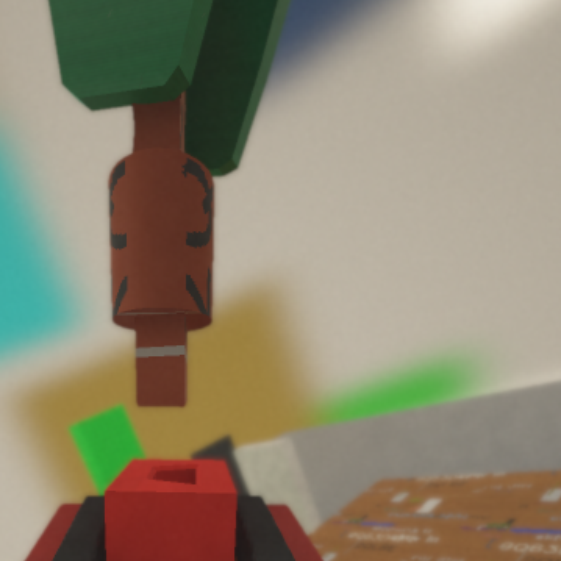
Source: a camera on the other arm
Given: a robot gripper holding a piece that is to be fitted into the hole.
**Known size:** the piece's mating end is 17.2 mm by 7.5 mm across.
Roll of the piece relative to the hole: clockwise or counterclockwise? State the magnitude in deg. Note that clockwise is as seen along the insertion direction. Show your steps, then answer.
Across its leading end, its midline runs from (141, 406) to (184, 406)
Matched to the hole, that would run from (141, 406) to (184, 406)
So it's rolled about 0°
Answer: 0°

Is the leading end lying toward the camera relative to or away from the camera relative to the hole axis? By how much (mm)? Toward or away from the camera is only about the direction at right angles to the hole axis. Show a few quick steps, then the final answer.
Leading end at (163, 406), hole at (174, 472)
Gap along the axis ≈ 12.0 mm
Pushed straight in, it lands at (163, 477)
Its miss has a component of 4.9 px toward the camera
Scale that way ≈ 1.11 px/mm
Offset = 4.9 / 1.11 = 4.4 mm
Answer: 4.4 mm toward
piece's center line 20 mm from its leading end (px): (162, 275)
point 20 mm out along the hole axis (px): (175, 357)
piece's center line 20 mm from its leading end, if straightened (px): (163, 274)
